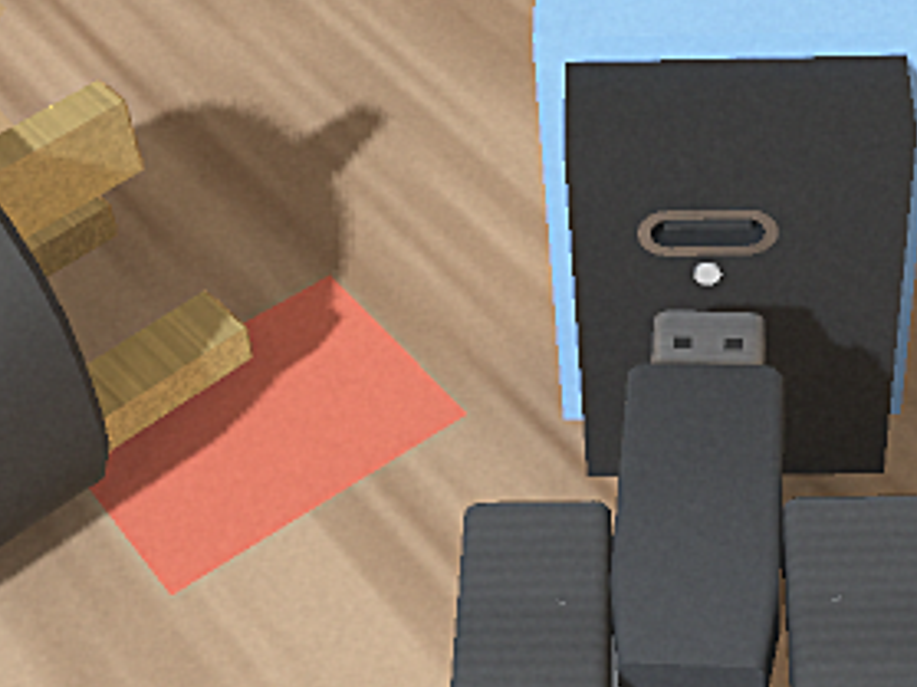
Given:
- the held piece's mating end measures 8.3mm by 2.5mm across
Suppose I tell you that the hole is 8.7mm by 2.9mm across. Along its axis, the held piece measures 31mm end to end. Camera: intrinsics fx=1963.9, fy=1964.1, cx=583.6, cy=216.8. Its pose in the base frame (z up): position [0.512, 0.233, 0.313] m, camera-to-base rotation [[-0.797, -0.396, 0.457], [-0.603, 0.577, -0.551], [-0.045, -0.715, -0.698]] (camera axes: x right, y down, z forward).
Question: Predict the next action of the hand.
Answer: Swing the held piece's rear end 4° right, pivoting on its tip. Move the held piece 2.2 mm closer to the camera. Then push it straight in.

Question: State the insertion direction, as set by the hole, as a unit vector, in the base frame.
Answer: [0.59, -0.81, 0.00]

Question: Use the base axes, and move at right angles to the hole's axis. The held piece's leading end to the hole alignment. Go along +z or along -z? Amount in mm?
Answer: 2.2 mm +z

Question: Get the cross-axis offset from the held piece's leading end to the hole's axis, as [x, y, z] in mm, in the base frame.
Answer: [0.0, 0.0, 2.2]

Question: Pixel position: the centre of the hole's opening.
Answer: (707, 232)

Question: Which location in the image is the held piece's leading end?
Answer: (709, 320)

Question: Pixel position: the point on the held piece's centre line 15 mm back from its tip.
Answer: (701, 482)

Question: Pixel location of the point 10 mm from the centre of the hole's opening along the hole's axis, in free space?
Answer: (711, 329)

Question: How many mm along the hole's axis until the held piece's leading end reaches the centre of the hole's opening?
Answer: 7.1 mm

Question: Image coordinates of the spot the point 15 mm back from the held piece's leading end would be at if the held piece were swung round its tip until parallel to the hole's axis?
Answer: (715, 481)
